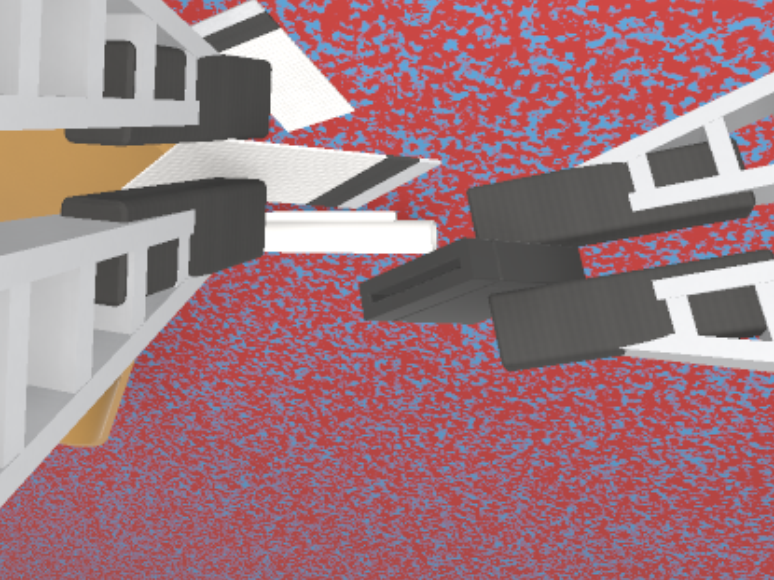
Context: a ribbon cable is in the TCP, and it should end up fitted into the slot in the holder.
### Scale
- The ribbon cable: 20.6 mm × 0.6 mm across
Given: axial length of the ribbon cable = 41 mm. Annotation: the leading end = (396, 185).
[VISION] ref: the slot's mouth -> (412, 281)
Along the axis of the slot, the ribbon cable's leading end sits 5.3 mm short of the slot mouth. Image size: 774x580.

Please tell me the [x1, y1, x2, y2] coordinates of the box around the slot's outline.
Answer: [369, 257, 459, 303]
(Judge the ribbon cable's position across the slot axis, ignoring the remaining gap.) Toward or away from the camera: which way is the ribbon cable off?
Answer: Toward the camera
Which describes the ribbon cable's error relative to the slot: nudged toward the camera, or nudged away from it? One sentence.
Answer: It's nudged toward the camera.
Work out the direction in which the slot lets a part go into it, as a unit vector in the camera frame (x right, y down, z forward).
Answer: [0.87, 0.13, 0.47]
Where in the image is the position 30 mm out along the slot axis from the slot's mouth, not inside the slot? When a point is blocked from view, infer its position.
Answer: (245, 271)
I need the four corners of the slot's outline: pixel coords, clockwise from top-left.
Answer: (369, 294), (457, 257), (459, 266), (371, 303)
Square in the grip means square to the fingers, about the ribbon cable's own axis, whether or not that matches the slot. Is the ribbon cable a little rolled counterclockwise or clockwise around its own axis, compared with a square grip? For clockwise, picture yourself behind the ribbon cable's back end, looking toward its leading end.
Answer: Counterclockwise
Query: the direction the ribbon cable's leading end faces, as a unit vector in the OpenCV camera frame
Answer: [0.87, 0.11, 0.49]
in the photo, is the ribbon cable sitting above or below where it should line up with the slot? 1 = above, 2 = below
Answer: 1
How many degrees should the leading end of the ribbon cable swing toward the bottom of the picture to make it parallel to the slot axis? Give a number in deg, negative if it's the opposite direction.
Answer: 1
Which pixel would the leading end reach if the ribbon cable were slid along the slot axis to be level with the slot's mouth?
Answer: (422, 188)
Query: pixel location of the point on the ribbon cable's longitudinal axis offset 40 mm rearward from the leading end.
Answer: (161, 165)
